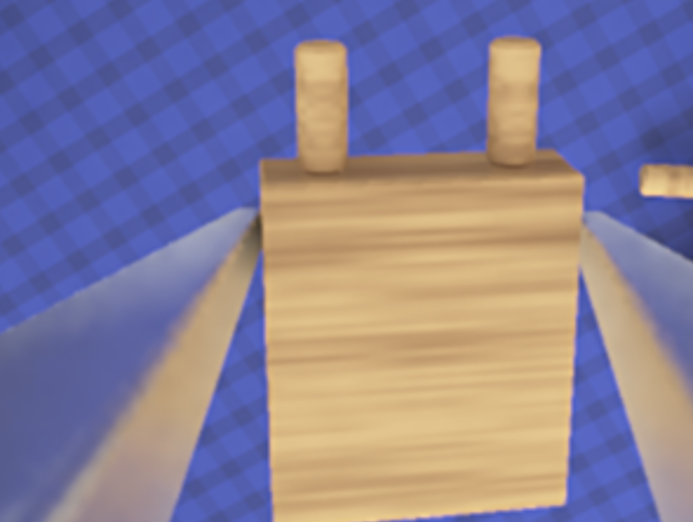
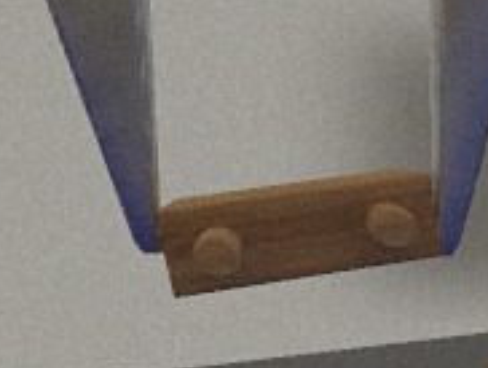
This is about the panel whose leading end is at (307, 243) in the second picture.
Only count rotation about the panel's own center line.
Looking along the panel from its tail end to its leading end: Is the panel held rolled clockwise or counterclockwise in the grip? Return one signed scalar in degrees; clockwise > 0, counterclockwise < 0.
9
